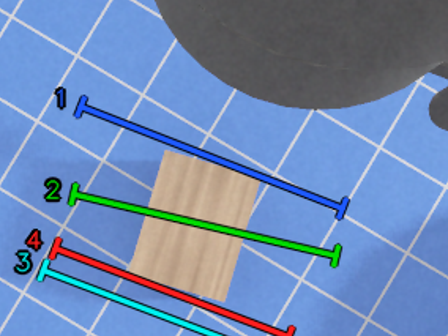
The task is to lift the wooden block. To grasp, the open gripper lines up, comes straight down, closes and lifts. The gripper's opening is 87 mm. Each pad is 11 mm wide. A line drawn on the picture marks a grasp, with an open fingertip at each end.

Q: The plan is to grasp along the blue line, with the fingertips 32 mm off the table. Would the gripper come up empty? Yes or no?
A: Yes
